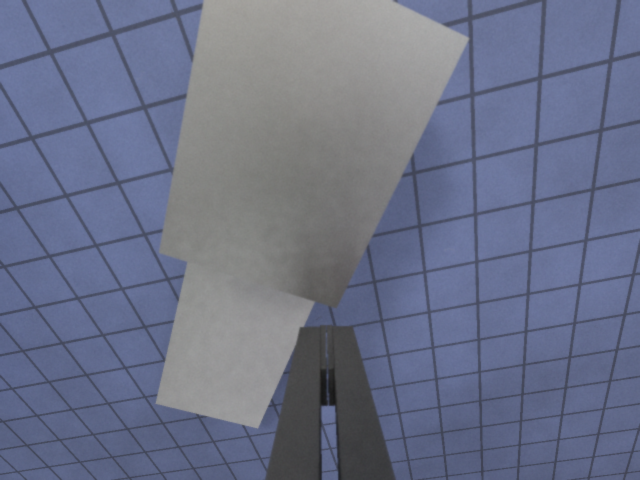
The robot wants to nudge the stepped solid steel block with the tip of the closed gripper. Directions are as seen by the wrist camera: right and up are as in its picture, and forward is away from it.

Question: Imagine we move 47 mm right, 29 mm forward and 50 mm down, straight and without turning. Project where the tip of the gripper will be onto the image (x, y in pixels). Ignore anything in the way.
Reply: (434, 437)

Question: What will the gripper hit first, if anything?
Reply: Nothing

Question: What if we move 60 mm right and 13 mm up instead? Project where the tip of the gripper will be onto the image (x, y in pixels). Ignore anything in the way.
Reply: (506, 303)
